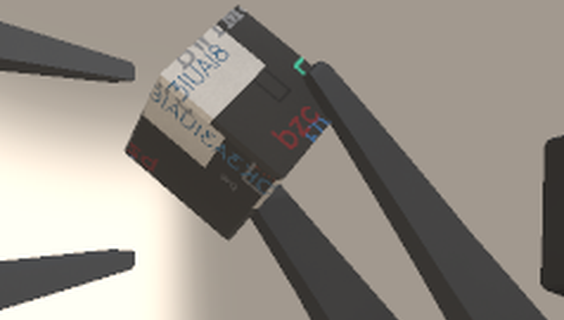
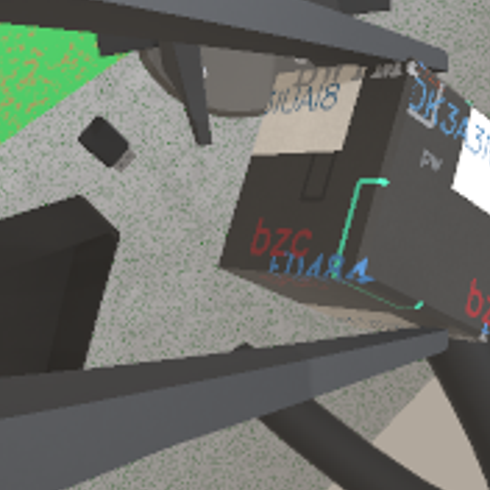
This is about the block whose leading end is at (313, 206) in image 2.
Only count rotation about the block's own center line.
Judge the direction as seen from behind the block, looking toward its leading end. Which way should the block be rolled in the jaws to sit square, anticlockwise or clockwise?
anticlockwise

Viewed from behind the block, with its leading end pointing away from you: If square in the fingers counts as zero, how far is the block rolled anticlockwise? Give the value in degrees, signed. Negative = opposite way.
-21.7

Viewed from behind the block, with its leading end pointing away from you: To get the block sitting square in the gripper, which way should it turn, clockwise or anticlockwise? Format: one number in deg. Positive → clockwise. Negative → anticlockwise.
-21.7

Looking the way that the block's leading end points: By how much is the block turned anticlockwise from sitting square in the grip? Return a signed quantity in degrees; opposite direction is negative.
-21.7
